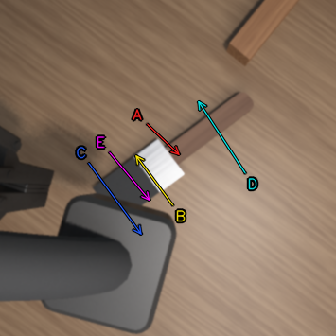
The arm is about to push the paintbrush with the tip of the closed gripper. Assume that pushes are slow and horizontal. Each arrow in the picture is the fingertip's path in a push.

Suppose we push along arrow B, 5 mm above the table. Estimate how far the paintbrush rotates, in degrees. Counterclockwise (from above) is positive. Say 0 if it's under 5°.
-34
